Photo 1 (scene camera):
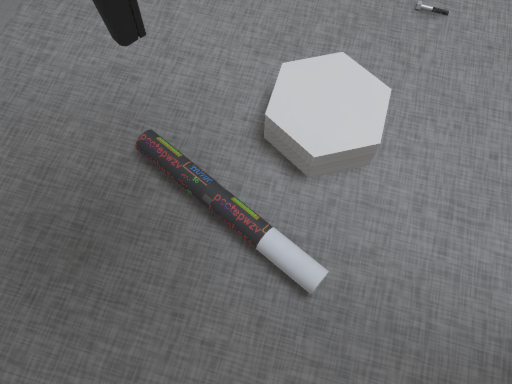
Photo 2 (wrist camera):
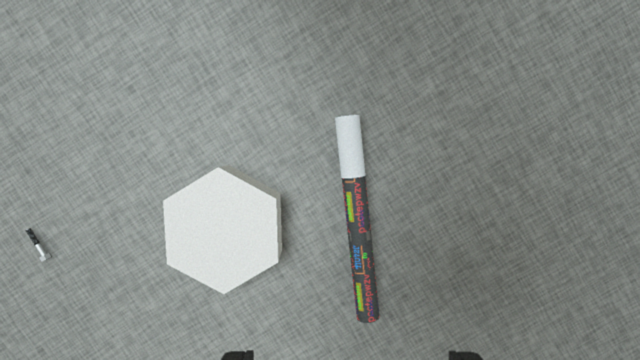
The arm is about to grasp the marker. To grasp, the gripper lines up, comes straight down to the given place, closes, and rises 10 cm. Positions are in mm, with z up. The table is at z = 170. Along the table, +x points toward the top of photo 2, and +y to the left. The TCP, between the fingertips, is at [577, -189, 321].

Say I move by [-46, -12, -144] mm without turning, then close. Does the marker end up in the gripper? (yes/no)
yes

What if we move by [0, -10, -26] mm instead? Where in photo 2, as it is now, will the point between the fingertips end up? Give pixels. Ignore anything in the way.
[370, 321]

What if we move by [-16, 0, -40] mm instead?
[343, 341]
